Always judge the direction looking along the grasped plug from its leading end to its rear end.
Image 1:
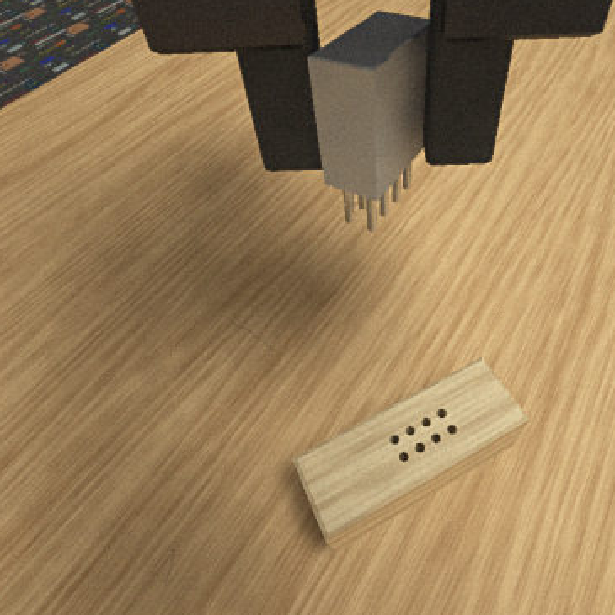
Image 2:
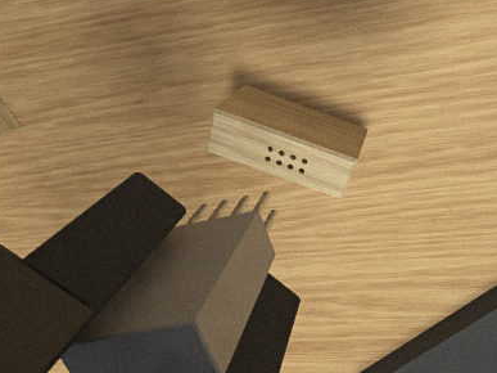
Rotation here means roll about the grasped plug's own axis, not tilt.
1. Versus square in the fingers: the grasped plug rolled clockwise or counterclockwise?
counterclockwise
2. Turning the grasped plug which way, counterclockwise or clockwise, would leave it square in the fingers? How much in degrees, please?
clockwise, 30°
